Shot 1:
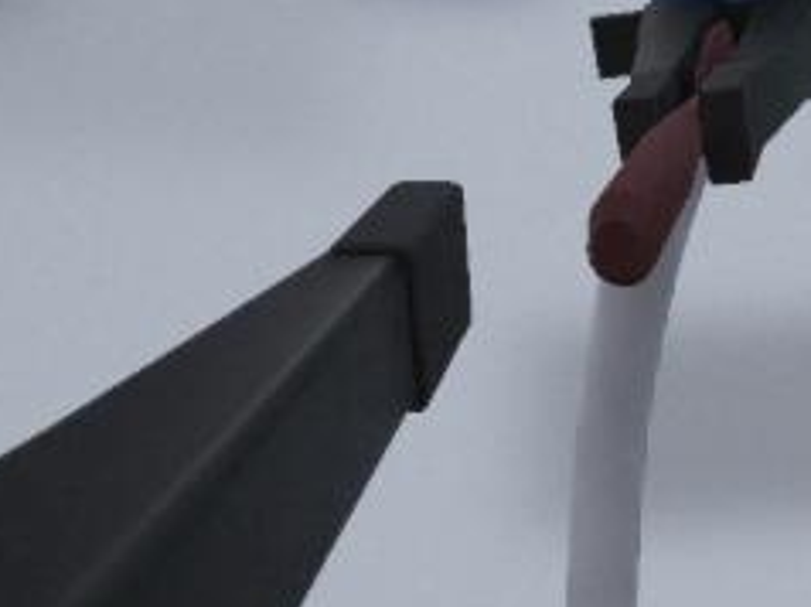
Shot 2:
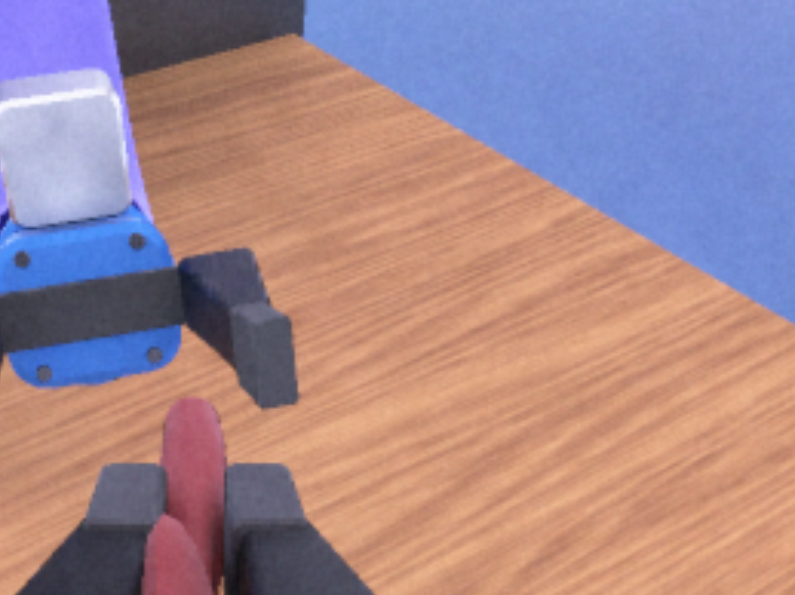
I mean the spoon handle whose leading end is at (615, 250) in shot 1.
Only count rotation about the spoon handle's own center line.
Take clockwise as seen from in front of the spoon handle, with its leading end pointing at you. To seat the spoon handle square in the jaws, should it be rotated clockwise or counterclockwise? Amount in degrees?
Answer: 13 degrees counterclockwise

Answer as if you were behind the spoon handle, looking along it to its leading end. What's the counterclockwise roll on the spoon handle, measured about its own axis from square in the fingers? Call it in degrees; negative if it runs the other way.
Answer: 13
